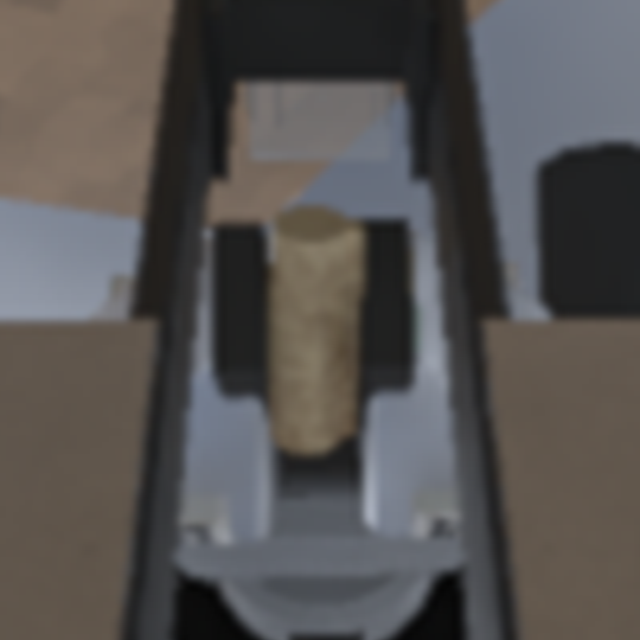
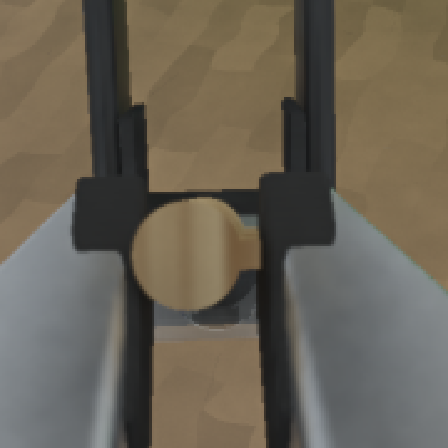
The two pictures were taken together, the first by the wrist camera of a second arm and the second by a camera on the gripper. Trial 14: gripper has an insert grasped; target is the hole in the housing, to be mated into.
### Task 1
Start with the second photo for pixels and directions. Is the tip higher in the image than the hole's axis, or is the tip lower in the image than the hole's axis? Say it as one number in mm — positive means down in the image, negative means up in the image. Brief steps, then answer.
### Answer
Tip at (204, 239), hole at (217, 288)
Gap along the axis ≈ 8.3 mm
Pushed straight in, it lands at (205, 224)
Its miss has a component of 63.8 px up in the image
Scale that way ≈ 8.1 px/mm
Offset = 63.8 / 8.1 = 7.9 mm
Final answer: -7.9
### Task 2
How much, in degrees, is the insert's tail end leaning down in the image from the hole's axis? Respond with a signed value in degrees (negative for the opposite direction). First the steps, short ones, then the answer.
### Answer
Tip at (204, 239)
20 mm back along its center line: (193, 249)
If it were straight, that would be at (200, 284)
The difference has a component of 34.5 px up in the image
At about 10.45 px/mm, that's 34.5 / 10.45 = 3.3 mm
Its tail end leans asin(3.3 / 20) = 9° that way, so its tip points down in the image
Final answer: -9
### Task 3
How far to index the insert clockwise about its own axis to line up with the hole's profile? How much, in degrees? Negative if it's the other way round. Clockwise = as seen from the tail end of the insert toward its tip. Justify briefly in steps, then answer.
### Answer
Across its tip, its midline runs from (203, 198) to (204, 280)
Matched to the hole, that would run from (202, 198) to (205, 280)
So it's rolled about 1° clockwise
Final answer: -1
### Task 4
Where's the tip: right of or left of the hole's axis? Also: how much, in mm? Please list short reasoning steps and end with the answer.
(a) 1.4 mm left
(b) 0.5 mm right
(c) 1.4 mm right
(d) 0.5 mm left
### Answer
Tip at (204, 239), hole at (217, 288)
Gap along the axis ≈ 8.3 mm
Pushed straight in, it lands at (205, 224)
Its miss has a component of 11.7 px left
Scale that way ≈ 8.32 px/mm
Offset = 11.7 / 8.32 = 1.4 mm
Final answer: a
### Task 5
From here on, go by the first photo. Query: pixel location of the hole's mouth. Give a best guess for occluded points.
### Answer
(320, 126)
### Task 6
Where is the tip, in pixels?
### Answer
(310, 223)
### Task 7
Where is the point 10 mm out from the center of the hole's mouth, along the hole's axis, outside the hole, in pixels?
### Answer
(320, 193)
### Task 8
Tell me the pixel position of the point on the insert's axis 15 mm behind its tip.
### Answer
(307, 332)
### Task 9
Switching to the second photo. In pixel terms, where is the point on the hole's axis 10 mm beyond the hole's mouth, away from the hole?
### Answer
(216, 311)
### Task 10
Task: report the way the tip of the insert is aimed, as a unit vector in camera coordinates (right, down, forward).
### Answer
[0.05, -0.06, 1.00]
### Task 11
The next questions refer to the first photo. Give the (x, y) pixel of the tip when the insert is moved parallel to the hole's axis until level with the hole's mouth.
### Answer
(310, 166)
